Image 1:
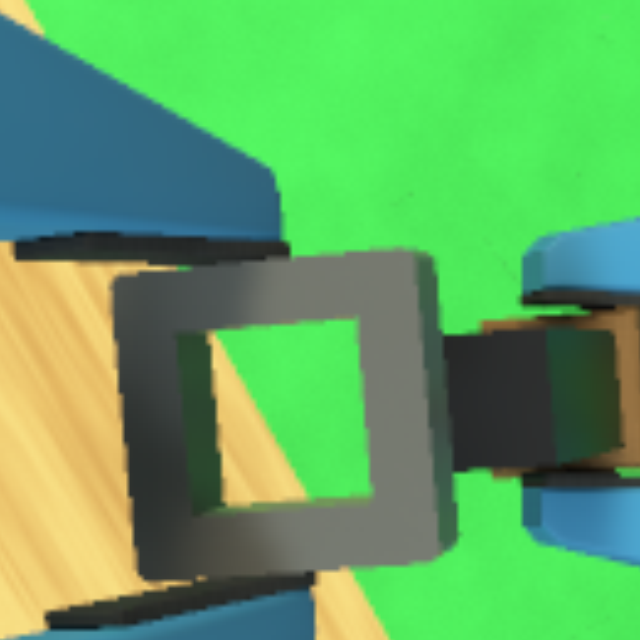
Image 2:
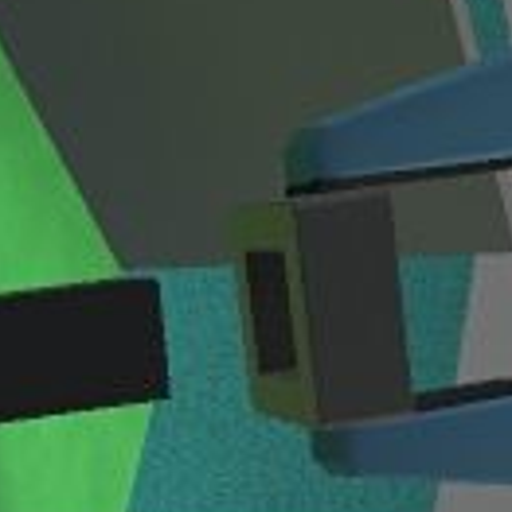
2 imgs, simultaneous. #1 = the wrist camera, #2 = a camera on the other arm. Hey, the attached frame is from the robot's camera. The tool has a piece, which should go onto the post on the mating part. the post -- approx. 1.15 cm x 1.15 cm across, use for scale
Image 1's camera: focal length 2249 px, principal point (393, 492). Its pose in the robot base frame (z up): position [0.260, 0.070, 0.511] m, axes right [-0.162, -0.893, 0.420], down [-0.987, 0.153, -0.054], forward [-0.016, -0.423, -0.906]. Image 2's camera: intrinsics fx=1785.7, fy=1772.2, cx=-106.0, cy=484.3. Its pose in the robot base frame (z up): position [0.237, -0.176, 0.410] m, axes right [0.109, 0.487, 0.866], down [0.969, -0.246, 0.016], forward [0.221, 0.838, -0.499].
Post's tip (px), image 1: (483, 401)
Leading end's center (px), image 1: (302, 411)
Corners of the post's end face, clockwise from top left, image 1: (411, 338), (545, 326), (556, 465), (422, 474)
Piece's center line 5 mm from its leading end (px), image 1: (287, 414)
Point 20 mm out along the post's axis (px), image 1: (426, 406)
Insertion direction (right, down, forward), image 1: [0.25, -0.06, 0.97]
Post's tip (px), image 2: (145, 336)
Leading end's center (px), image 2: (270, 314)
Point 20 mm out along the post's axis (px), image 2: (340, 309)
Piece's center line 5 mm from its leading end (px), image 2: (317, 306)
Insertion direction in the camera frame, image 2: [-0.98, 0.15, -0.16]
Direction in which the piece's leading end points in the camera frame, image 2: [-0.98, 0.16, -0.08]
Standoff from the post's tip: 17.0 mm
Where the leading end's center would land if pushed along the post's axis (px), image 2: (113, 336)
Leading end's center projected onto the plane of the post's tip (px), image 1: (360, 407)
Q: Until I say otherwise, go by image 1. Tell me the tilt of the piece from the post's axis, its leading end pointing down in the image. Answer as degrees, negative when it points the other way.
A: -1
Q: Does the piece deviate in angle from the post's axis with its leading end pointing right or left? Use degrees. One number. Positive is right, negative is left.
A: -4
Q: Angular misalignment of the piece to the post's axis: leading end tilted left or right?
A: Left
